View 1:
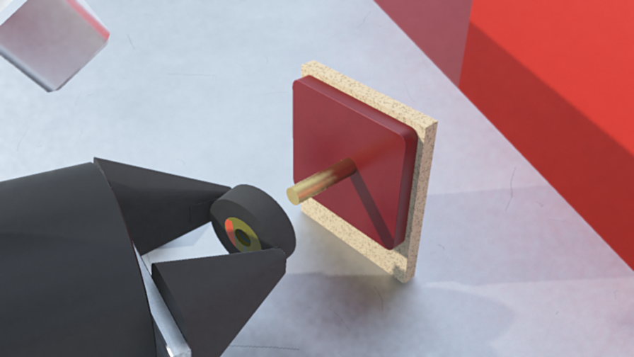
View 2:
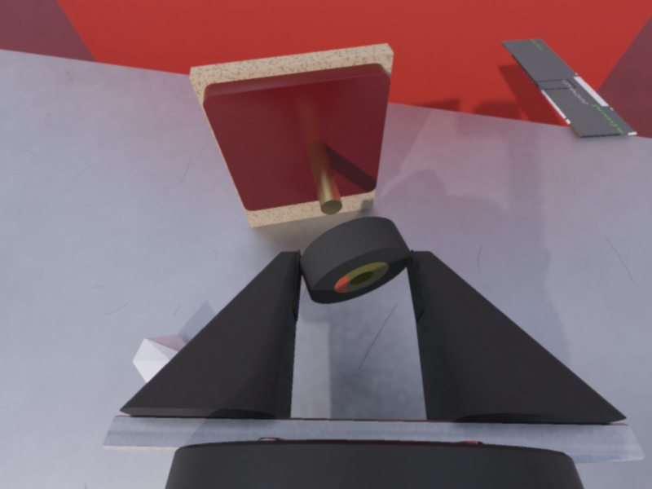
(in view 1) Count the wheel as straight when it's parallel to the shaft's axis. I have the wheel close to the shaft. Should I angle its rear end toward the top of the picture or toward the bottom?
Top

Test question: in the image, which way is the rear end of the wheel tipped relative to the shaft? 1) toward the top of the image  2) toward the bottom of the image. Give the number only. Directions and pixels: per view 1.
2

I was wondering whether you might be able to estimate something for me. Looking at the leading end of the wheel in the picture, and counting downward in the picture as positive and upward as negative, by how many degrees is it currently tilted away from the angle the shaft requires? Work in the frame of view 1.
-10.0°

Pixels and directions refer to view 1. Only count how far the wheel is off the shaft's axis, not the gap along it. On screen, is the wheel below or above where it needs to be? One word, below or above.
below

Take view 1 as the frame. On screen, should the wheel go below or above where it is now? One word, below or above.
above

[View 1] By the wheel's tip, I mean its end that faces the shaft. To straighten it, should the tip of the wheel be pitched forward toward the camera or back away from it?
The tip should be pitched forward toward the camera.

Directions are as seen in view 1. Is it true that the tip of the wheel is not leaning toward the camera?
Yes
